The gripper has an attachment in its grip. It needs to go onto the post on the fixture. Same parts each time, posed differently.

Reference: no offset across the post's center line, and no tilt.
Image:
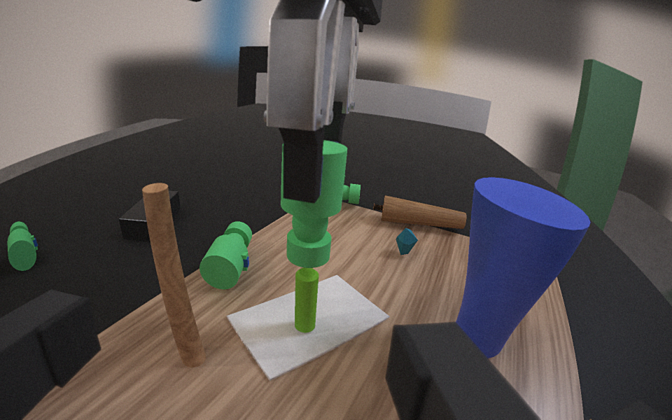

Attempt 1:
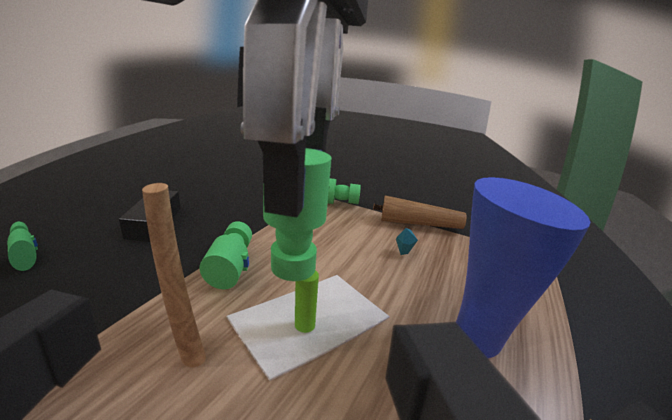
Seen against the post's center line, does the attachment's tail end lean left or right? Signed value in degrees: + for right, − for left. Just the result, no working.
0
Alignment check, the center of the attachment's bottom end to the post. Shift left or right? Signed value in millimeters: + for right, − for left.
+7.9
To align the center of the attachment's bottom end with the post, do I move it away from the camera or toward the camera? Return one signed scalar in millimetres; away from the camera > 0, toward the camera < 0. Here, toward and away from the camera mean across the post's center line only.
+8.0
